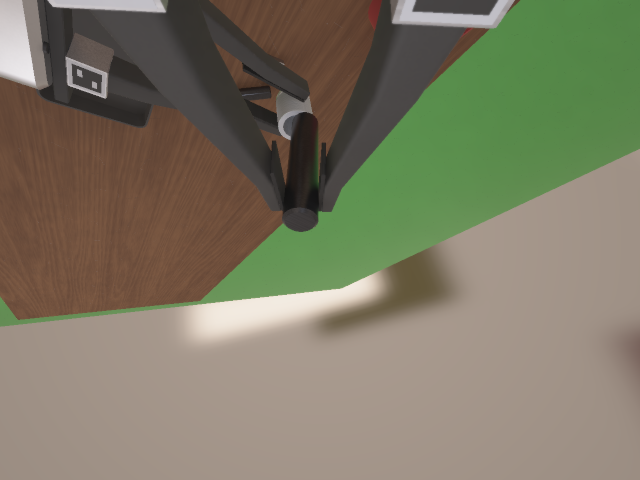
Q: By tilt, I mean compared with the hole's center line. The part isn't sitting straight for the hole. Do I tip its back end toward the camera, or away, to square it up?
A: Away
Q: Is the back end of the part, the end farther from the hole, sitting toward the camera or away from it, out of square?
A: Toward the camera
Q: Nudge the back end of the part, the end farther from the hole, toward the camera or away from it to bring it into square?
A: Away from it
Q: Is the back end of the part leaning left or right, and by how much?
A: Left, 7°
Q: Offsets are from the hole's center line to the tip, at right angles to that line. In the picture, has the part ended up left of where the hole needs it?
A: No
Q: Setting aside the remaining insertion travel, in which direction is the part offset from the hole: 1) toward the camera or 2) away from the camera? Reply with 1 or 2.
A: 1
